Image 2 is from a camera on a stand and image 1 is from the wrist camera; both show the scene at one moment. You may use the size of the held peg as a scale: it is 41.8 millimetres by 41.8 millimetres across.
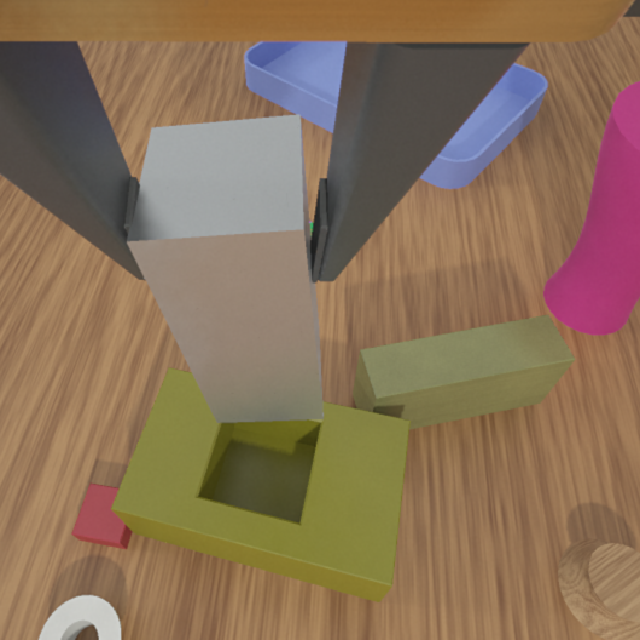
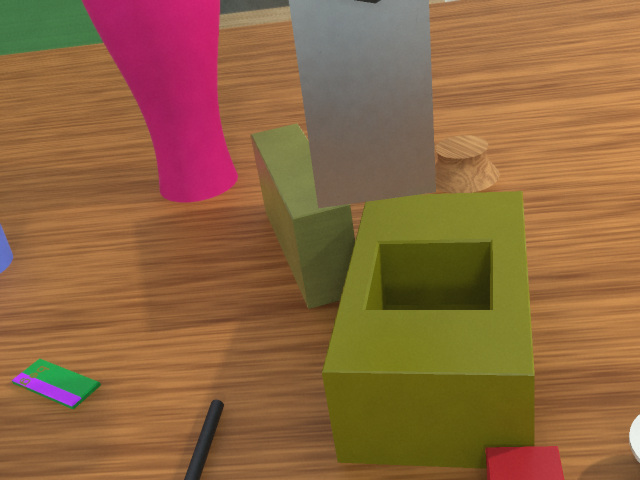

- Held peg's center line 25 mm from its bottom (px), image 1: (262, 341)

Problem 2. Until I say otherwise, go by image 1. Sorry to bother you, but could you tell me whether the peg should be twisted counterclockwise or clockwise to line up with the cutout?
Clockwise

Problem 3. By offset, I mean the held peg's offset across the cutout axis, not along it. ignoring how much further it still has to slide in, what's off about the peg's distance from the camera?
it's too far

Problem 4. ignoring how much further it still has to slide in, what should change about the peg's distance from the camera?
make it closer

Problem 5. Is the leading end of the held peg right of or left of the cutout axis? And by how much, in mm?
7.9 mm right
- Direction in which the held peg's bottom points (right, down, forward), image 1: [0.12, 0.60, 0.79]
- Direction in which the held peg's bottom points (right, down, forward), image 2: [0.12, 0.80, 0.59]
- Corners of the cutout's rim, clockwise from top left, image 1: (228, 400), (321, 421), (300, 522), (197, 495)
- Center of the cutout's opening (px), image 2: (430, 272)
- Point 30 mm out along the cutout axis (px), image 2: (425, 207)
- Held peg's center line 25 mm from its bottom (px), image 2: (364, 109)
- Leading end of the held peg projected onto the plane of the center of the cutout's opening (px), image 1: (274, 418)

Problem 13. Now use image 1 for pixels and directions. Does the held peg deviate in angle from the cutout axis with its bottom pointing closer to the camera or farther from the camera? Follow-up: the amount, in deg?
0°

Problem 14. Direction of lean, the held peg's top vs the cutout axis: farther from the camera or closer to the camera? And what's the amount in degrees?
0°

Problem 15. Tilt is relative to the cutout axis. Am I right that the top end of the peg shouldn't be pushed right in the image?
No

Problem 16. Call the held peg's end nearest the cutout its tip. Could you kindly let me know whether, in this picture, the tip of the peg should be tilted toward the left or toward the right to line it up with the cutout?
The tip should be tilted toward the left.
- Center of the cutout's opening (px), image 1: (261, 457)
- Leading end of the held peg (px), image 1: (270, 372)
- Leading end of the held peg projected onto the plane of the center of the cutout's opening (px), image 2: (381, 271)
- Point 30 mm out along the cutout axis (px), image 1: (257, 431)
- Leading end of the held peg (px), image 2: (369, 169)

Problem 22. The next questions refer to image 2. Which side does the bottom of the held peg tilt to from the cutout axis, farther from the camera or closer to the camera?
Farther
